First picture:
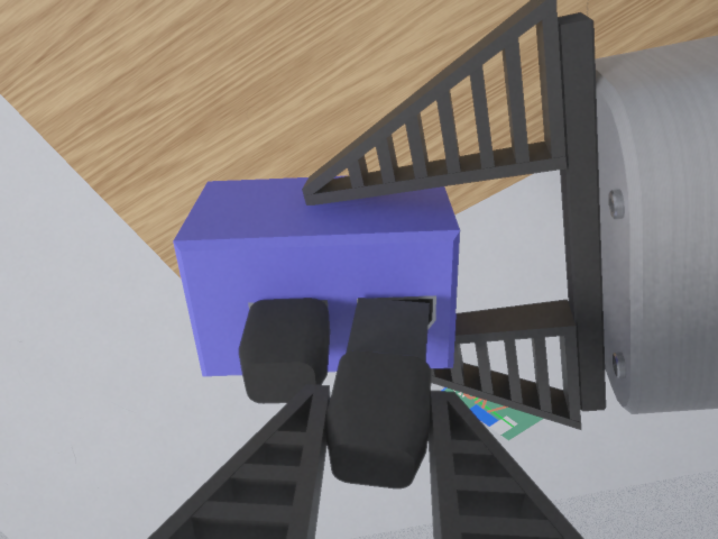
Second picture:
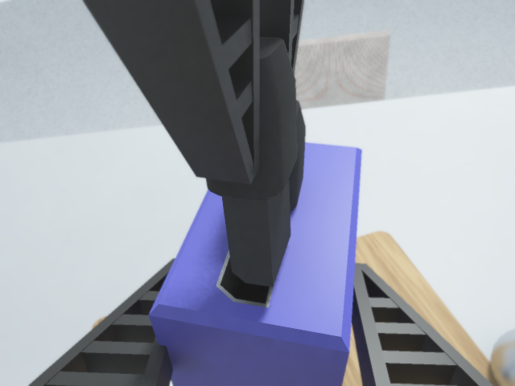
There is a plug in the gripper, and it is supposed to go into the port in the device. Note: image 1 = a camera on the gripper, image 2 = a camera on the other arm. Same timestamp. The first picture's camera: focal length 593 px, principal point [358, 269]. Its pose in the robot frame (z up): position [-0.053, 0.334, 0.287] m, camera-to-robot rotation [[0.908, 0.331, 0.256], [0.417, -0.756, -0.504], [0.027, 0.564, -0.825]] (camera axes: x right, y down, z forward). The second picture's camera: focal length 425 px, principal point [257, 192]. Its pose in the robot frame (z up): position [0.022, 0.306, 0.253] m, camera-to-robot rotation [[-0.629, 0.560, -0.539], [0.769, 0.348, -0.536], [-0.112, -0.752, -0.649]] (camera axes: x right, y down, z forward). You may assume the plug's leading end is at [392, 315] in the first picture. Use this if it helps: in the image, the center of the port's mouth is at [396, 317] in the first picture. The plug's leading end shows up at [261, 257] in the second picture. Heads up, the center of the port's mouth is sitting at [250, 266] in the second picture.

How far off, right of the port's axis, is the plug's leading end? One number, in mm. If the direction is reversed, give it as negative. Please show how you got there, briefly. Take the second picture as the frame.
Tip at [261, 257], port at [250, 266]
Gap along the axis ≈ 1.9 mm
Pushed straight in, it lands at [261, 264]
Its miss has a component of 11.1 px right
Scale that way ≈ 5.53 px/mm
Offset = 11.1 / 5.53 = 2.0 mm
Final answer: 2.0

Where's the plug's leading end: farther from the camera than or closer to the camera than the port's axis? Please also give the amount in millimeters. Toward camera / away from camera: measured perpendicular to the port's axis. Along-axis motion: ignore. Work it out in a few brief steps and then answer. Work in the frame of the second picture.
The second picture: tip at [261, 257], port at [250, 266]
The first picture: tip at [392, 315], port at [396, 317]
Let g be the gap along the axis, d the offset away from the second picture's camera, and s the offset to the right in the second picture
s ≈ 2.0 mm
In the second picture it looks 1.4 mm out along the axis: 0.63 g + 0.77 d - 0.02 s = 1.4
In the first picture it looks -0.7 mm across the axis (right is positive): -0.99 d - 0.17 s = -0.7
Solving: g = 1.8 mm, d = 0.4 mm
Final answer: Farther, 0.4 mm

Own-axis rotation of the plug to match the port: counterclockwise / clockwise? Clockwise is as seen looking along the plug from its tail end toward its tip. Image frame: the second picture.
Counterclockwise

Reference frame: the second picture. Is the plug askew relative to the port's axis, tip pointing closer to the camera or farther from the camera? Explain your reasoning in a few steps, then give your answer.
If it were straight, the plug would be seen about 40° from end-on
It's seen about 49° from end-on
Its tail end leans 49 - 40 = 9° farther from the camera, so its tip points closer to the camera
Final answer: Closer

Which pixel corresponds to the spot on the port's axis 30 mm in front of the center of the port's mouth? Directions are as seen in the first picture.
[408, 423]

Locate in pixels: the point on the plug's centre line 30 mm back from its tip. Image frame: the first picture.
[376, 433]

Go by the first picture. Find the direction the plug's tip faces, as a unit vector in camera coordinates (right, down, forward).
[0.13, -0.56, 0.82]

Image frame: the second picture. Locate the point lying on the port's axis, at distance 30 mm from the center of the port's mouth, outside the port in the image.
[241, 123]

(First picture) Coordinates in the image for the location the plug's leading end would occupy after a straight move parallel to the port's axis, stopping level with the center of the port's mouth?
[392, 309]
